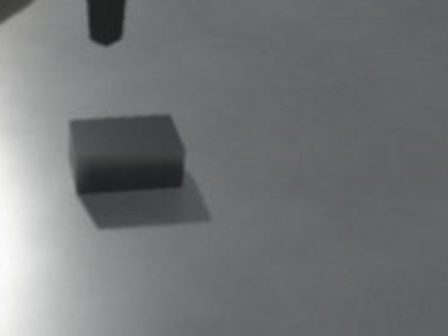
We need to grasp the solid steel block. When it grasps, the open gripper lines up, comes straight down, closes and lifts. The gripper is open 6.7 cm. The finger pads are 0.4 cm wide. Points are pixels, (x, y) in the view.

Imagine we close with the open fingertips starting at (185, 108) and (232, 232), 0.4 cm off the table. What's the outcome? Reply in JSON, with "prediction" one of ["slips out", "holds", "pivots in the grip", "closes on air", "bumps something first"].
{"prediction": "closes on air"}
